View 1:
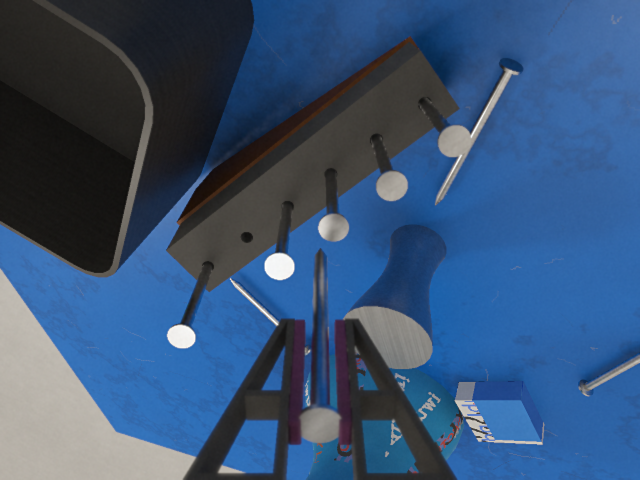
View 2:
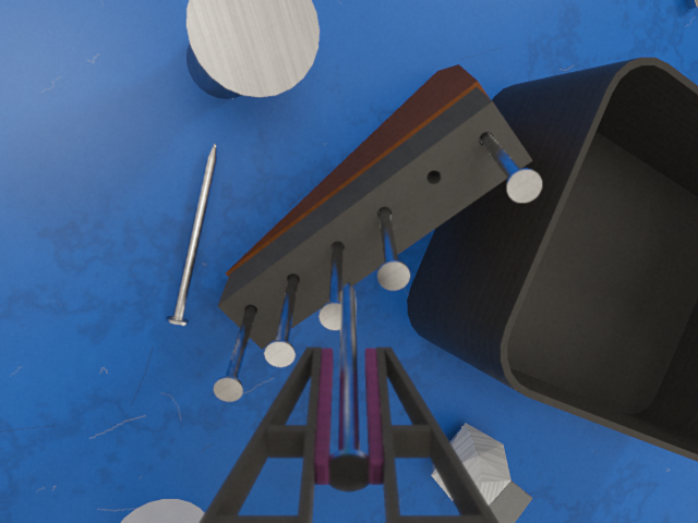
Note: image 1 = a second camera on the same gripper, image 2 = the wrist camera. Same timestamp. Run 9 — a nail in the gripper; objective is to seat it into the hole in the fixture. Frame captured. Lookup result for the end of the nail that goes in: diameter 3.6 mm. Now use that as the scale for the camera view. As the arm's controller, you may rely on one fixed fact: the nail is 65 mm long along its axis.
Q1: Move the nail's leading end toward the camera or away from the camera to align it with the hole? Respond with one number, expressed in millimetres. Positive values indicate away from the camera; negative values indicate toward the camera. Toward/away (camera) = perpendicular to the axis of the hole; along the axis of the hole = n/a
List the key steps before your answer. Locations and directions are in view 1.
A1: View 1: tip at [320, 249], hole at [246, 237]
View 2: tip at [348, 282], hole at [434, 177]
Let g be the gap along the axis, d the offset away from view 1's camera, and s the offset to the right in view 1
s ≈ 23.0 mm
In view 1 it looks -2.2 mm out along the axis: 0.45 g + 0.88 d - 0.12 s = -2.2
In view 2 it looks 16.2 mm out along the axis: 0.34 g - 0.78 d - 0.53 s = 16.2
Solving: g = 39.1 mm, d = -19.4 mm
Answer: +19.4
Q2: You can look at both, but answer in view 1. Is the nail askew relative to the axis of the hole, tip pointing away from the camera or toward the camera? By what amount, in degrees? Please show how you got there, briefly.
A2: If it were straight, the nail would be seen about 27° from end-on
It's seen about 28° from end-on
Its back end leans 28 - 27 = 1° away from the camera, so its tip points toward the camera
Answer: toward, 1 degree
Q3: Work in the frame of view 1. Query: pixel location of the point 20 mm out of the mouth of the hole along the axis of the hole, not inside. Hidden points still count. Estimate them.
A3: [239, 264]
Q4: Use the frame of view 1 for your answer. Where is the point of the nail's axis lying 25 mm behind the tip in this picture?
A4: [320, 298]
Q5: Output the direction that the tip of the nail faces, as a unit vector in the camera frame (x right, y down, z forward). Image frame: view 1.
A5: [0.00, -0.45, 0.89]
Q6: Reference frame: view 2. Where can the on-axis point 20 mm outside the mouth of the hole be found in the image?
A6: [443, 200]
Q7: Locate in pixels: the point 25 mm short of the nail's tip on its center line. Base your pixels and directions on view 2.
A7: [348, 336]
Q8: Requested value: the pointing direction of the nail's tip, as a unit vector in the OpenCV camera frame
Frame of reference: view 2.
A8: [0.00, -0.43, 0.90]
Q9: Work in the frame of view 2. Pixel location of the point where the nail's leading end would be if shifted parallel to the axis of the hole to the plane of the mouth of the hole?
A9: [348, 224]
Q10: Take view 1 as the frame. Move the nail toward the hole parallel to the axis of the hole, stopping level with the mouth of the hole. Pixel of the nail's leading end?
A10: [320, 196]
